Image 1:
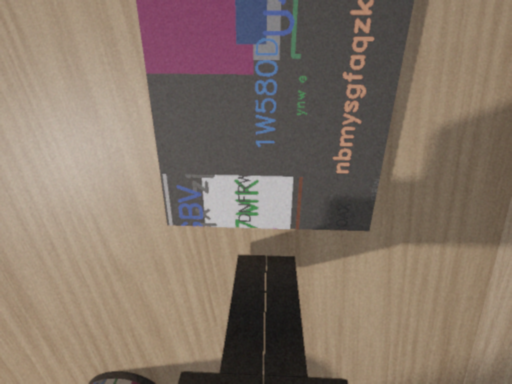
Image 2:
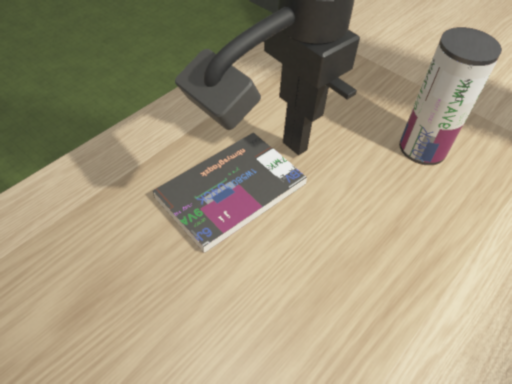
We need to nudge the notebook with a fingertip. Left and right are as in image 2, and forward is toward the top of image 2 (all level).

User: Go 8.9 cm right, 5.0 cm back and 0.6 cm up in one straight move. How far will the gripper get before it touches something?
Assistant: All the way
